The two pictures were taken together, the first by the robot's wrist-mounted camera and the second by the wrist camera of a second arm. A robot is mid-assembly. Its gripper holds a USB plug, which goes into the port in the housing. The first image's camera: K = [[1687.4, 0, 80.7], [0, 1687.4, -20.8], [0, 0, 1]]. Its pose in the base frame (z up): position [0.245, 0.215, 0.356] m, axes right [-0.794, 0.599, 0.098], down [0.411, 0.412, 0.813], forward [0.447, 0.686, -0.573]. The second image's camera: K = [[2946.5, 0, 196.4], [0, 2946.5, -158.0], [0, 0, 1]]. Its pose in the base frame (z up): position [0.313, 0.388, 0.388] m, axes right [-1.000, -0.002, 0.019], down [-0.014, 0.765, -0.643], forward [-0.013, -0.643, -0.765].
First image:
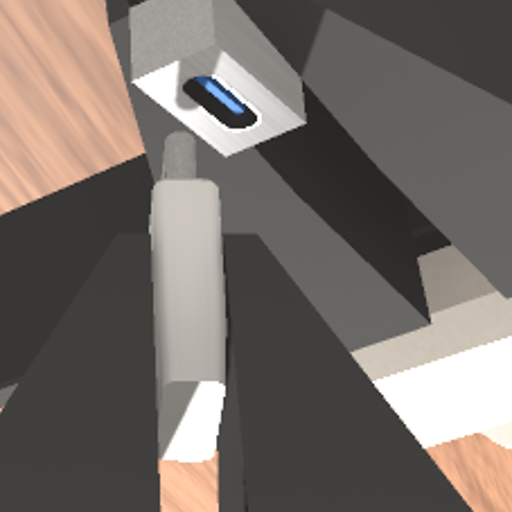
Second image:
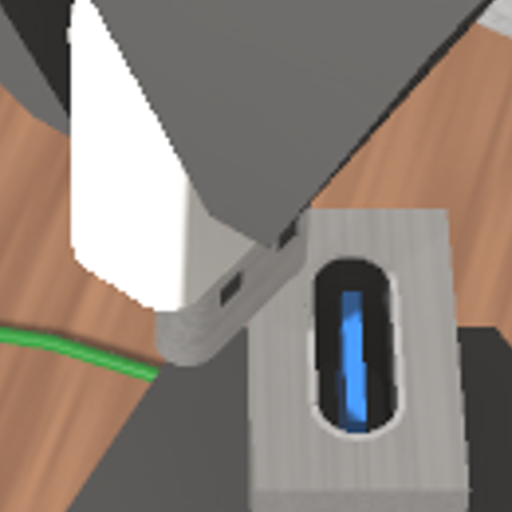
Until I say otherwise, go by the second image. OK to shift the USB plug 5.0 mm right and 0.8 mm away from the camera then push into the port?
Not yet. Tilt the USB plug's tail end 2° toward the camera, pivoting on its tip. Twist it 39° counterclockwise, as seen from its tail end. Then make that move, and guide it straight in.
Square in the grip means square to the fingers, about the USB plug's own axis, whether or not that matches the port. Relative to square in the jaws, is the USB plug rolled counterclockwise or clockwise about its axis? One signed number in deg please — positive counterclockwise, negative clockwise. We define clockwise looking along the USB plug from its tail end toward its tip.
-2
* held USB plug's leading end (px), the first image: (177, 158)
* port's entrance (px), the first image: (220, 102)
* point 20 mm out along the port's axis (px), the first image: (235, 309)
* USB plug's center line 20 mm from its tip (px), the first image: (186, 364)
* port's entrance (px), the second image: (354, 343)
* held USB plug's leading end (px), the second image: (232, 301)
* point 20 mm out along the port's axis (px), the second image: (374, 4)
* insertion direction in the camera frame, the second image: [0.00, 0.73, 0.68]
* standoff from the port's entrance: 3.4 mm
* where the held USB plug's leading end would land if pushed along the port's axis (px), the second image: (231, 353)
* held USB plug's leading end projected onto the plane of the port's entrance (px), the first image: (175, 126)
